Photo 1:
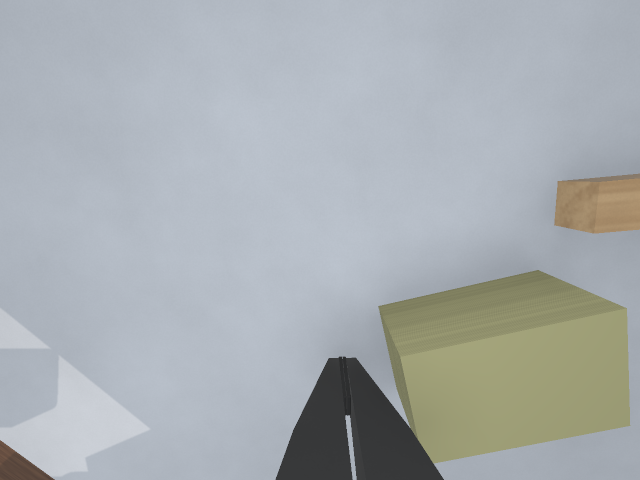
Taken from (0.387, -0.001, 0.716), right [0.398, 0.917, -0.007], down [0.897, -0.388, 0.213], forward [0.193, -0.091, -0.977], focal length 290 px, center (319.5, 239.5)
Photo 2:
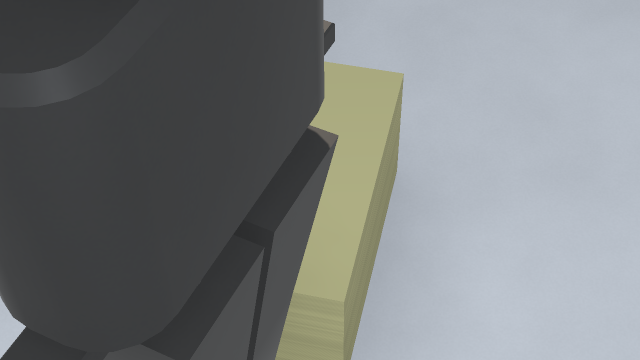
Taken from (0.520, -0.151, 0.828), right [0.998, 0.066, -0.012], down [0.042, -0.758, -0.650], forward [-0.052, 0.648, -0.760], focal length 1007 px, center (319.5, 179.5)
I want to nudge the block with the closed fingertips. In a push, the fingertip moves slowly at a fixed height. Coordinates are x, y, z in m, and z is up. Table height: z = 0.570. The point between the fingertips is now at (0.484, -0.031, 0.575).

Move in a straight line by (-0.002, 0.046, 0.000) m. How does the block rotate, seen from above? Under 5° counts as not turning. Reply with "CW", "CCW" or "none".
CW
